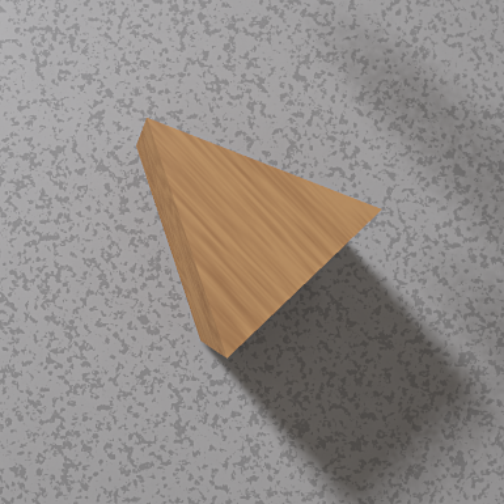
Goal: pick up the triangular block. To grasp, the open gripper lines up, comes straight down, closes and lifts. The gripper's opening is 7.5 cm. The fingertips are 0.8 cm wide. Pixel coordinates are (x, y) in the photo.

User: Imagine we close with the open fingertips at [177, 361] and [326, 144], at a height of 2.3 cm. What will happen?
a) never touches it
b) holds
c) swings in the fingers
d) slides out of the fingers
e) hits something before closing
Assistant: b
